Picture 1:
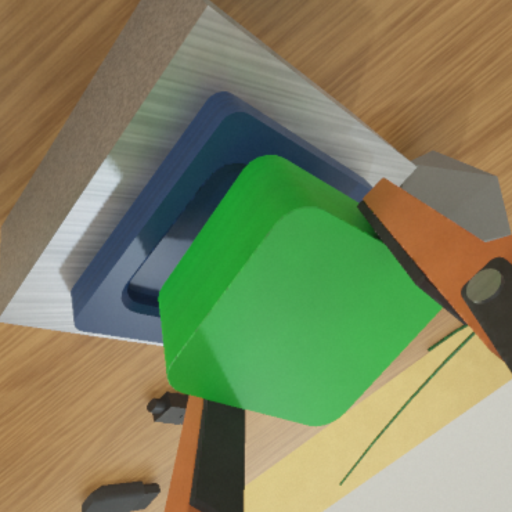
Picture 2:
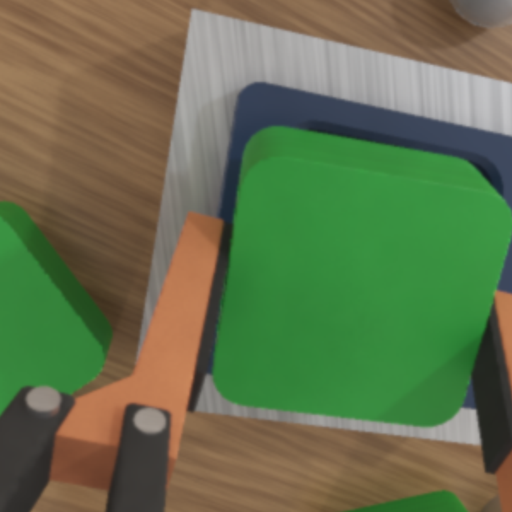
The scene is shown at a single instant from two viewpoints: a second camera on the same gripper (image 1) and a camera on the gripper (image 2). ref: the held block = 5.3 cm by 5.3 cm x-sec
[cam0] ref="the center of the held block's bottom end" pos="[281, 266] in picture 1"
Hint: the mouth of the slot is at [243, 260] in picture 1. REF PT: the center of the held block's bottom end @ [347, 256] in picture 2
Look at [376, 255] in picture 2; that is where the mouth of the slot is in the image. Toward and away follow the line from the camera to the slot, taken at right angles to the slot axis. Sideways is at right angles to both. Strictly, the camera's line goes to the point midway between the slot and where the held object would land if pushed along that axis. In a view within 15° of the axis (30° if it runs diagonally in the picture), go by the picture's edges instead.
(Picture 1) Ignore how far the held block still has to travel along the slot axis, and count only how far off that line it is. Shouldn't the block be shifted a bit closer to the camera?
No
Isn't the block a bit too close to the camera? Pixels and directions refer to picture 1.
Yes
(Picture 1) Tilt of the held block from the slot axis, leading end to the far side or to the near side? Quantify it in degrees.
Far side, 13 degrees
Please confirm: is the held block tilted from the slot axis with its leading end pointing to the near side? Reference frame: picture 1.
No
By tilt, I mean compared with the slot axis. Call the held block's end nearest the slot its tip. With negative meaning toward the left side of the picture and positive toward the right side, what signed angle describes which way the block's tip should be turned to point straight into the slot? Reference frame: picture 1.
-3°
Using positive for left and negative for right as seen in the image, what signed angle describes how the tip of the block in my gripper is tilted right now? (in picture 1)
-3°
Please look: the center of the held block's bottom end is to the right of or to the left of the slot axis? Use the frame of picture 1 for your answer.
Right
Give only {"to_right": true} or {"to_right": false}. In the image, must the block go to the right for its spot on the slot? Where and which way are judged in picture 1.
{"to_right": false}
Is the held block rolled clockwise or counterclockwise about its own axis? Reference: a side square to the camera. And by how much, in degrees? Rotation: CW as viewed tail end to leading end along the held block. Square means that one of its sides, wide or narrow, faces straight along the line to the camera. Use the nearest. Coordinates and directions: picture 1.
Counterclockwise, 31 degrees
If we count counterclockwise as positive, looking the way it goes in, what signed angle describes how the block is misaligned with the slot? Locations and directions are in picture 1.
2°
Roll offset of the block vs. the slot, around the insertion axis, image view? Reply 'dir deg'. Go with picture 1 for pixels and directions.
ccw 2
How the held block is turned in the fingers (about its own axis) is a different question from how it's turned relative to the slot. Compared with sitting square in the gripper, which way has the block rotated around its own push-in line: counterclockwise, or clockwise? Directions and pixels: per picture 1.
It has rotated counterclockwise, by 6 degrees.
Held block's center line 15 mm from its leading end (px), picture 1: [299, 301]
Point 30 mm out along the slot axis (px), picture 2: [408, 279]
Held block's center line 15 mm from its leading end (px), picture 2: [354, 281]
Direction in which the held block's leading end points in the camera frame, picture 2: [-0.10, -0.40, 0.91]
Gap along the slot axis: 12.3 mm
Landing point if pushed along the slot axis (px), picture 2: [337, 247]
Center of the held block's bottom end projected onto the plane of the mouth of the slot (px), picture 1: [263, 237]
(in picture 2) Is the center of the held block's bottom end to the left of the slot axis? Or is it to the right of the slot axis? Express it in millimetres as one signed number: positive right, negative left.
-9.5
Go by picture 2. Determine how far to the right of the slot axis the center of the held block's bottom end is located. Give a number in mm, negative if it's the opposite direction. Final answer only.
-9.5
